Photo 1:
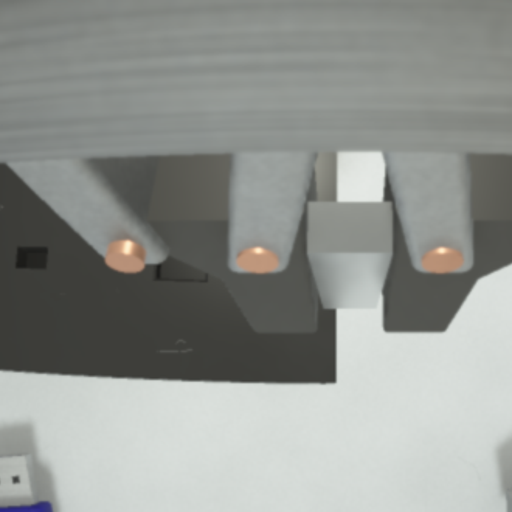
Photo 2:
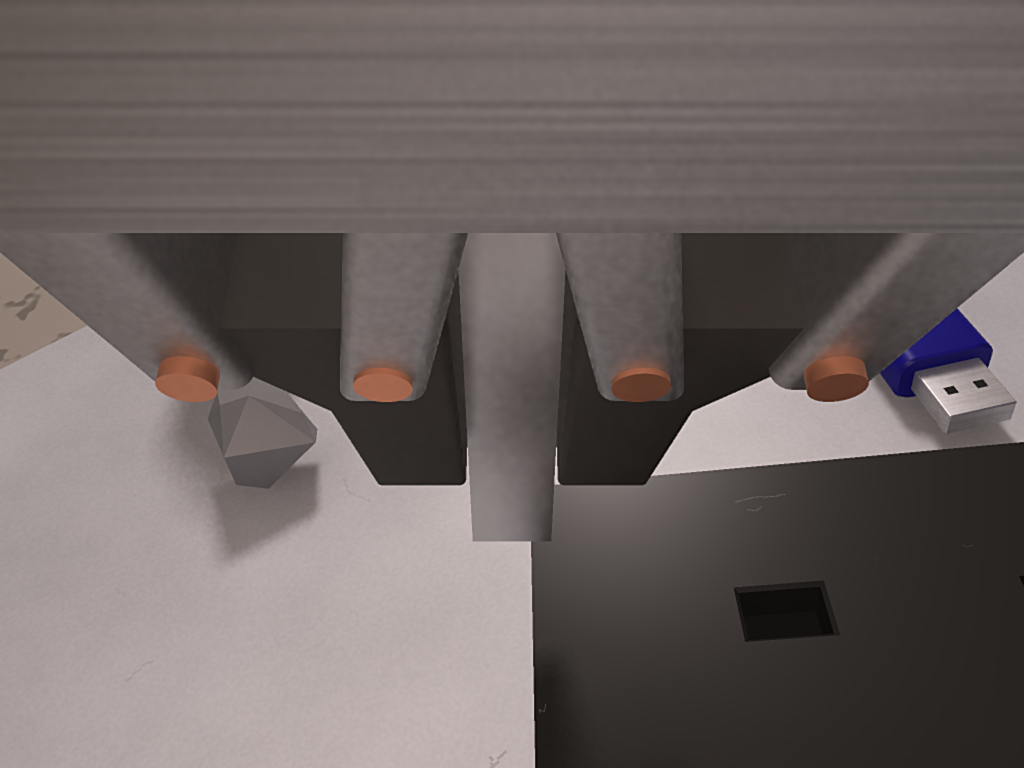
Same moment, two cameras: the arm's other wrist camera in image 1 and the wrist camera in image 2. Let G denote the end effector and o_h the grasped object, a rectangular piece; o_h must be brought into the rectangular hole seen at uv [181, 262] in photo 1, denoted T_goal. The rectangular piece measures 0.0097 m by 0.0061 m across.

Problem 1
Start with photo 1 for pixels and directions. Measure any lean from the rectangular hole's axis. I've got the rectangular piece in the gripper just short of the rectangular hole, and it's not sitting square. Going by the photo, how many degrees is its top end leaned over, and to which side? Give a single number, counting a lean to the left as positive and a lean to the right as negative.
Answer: 8°
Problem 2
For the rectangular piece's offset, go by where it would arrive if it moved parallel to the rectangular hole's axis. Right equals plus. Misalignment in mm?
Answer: 33.0 mm
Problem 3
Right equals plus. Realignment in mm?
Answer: -33.0 mm
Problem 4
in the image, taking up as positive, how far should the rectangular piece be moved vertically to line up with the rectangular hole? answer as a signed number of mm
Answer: +7.4 mm
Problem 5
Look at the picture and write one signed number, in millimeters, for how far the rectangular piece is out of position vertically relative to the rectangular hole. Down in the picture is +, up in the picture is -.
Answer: +7.4 mm
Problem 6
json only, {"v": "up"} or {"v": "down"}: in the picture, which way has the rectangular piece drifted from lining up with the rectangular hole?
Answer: {"v": "down"}
